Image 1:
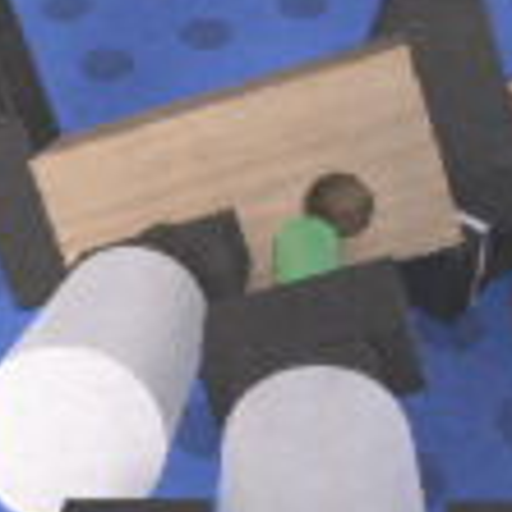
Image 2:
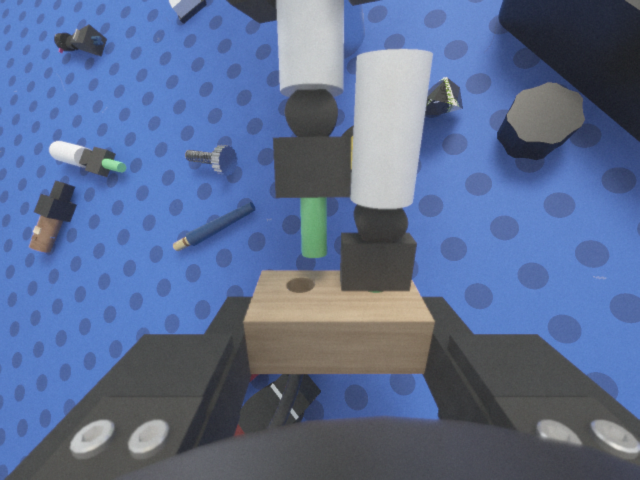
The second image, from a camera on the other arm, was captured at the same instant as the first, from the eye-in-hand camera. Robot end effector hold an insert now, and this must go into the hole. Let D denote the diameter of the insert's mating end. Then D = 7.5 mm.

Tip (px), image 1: [304, 244]
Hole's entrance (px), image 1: [338, 207]
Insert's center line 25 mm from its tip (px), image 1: [310, 345]
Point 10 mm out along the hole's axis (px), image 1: [337, 225]
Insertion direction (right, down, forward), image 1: [0.08, -0.24, 0.97]
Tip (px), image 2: [314, 254]
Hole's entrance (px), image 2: [300, 284]
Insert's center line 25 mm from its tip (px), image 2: [313, 167]
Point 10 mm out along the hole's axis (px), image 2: [299, 255]
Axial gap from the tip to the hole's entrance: 10 mm
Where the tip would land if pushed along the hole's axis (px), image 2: [314, 282]
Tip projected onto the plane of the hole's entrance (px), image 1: [307, 225]
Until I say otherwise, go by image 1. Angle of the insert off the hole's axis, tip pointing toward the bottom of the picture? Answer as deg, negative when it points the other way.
-9.5
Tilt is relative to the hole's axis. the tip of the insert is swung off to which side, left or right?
left
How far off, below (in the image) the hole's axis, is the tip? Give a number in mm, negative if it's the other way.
2
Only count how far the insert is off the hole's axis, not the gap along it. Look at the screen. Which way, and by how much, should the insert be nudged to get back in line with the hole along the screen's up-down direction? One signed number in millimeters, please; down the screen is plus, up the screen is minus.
-2 mm
